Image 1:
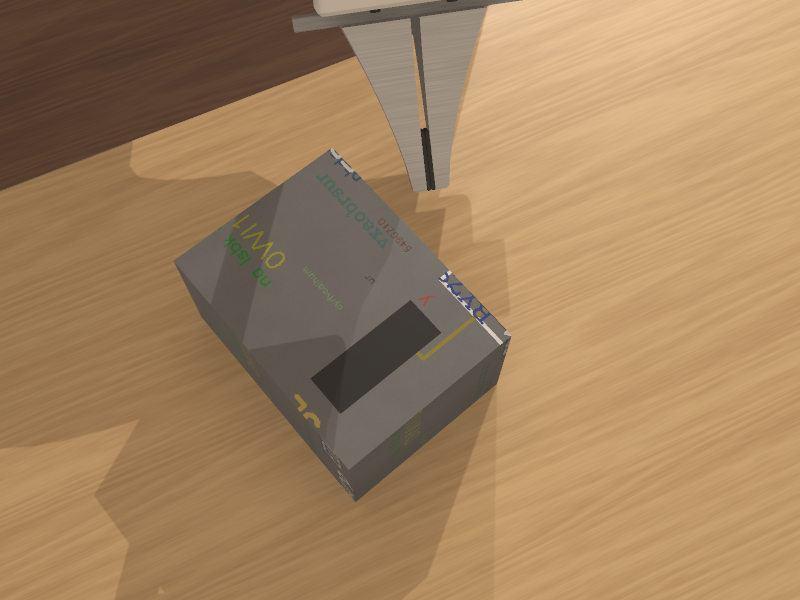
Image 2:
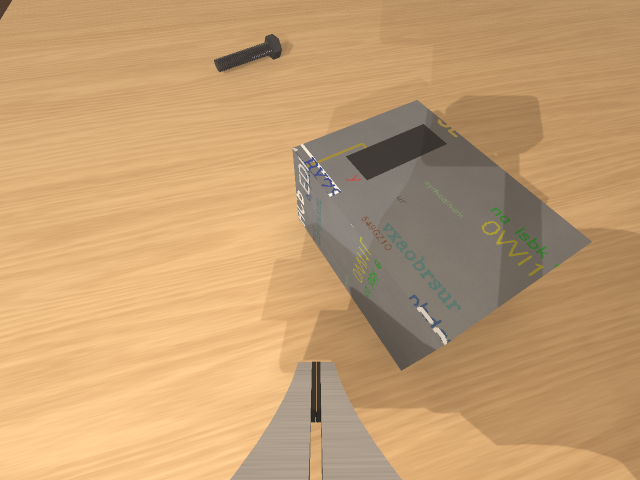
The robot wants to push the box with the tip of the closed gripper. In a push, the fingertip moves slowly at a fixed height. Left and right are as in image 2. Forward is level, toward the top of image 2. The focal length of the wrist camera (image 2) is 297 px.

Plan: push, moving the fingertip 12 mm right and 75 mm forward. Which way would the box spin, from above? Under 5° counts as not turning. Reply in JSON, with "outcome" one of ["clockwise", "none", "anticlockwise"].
{"outcome": "clockwise"}

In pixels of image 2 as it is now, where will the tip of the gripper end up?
(335, 237)

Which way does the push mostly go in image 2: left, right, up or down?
up

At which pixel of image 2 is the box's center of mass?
(409, 227)

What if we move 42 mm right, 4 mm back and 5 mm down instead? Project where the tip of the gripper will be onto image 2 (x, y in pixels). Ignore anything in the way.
(400, 377)
